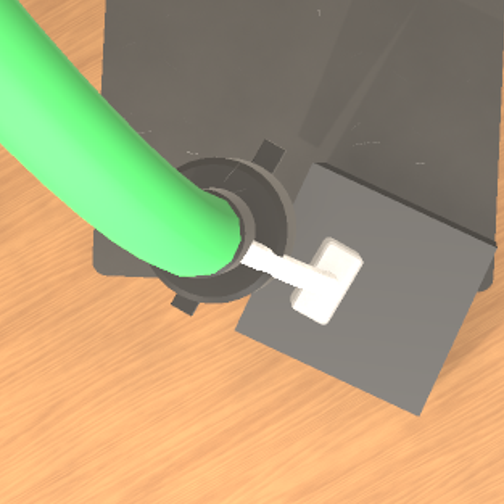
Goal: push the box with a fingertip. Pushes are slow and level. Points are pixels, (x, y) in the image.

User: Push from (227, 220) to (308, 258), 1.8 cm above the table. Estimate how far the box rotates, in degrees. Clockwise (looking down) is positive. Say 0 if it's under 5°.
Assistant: 0
